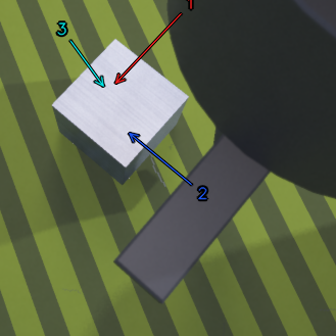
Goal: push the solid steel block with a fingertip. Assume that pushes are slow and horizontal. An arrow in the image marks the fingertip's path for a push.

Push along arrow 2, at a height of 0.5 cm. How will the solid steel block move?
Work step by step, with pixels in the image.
The push goes from (191, 184) to (129, 133).
In the image, it goes mostly left.
The center of mass is at (119, 115). Projected to the push's height, it's at (118, 124).
The push's line passes through the center of mass.
Pushing left, through the center of mass, slides it with almost no turn.
Answer: It slides along with almost no turn.
